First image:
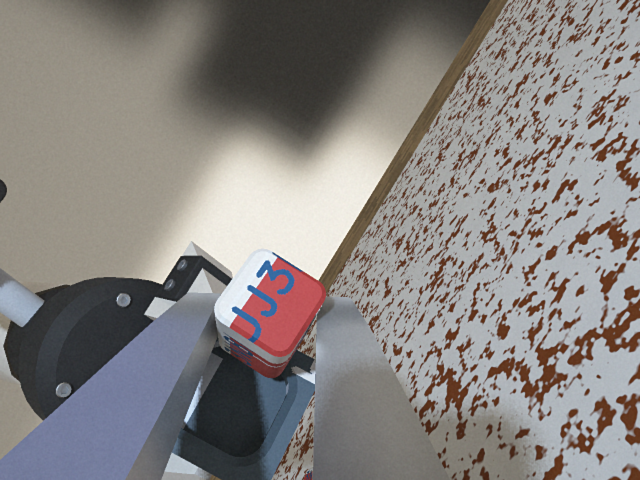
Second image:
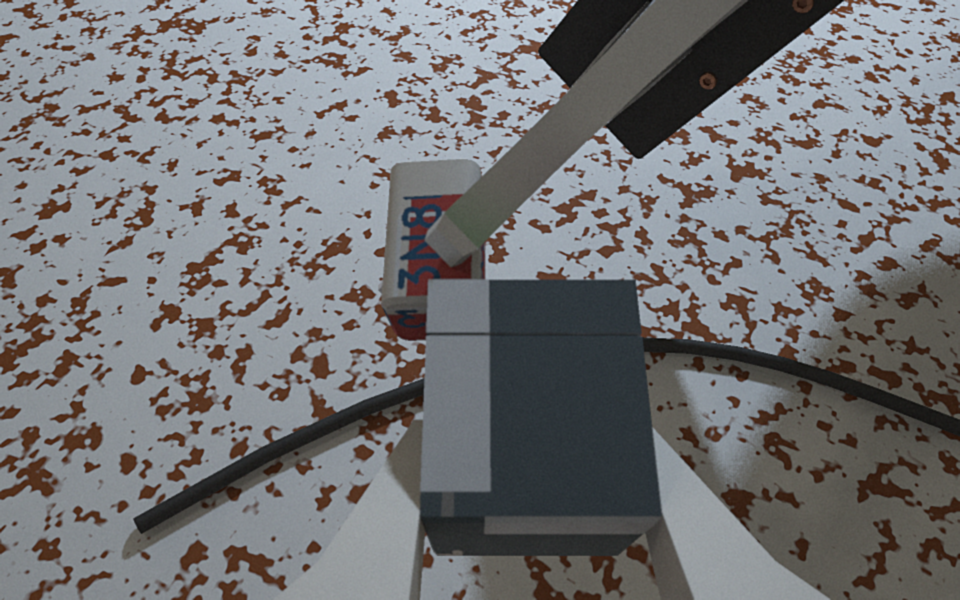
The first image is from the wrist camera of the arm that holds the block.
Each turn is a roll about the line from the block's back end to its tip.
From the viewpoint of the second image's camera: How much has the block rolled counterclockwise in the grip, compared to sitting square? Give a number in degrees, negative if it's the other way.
30

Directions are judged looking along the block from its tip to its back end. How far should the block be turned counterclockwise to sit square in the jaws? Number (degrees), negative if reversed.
-30

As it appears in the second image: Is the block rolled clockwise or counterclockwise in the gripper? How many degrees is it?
30 deg counterclockwise

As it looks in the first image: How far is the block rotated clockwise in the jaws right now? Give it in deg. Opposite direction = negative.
30
